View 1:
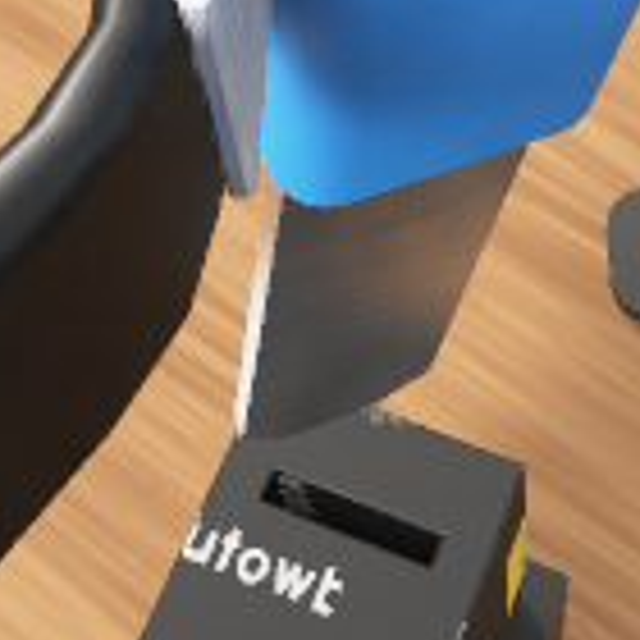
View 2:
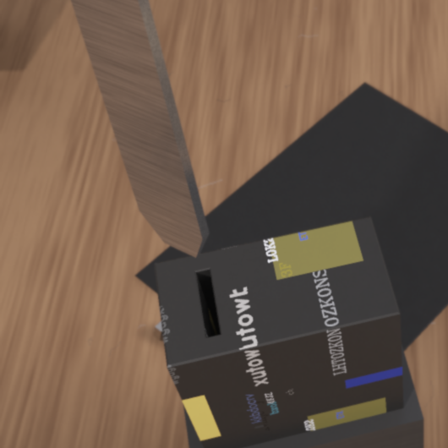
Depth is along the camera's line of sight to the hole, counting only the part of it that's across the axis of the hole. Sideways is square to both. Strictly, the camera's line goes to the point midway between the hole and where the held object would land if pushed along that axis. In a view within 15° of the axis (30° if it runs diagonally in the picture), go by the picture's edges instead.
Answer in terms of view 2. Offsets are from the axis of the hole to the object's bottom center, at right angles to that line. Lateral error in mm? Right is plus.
-2 mm

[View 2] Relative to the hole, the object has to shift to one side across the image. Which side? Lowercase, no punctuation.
right

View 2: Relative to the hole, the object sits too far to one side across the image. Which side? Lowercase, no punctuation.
left

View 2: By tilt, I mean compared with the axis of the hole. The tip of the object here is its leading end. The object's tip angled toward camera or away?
toward

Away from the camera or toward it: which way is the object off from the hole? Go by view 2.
toward

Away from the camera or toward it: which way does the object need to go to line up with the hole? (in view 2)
away

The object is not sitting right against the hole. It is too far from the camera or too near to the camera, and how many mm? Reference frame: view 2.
Too near to the camera, by 1 mm.

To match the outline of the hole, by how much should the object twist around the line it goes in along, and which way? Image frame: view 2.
Clockwise, 44°.

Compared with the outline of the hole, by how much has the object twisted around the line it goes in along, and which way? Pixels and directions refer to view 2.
Anticlockwise, 44°.

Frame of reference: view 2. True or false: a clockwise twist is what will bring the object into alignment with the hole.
True
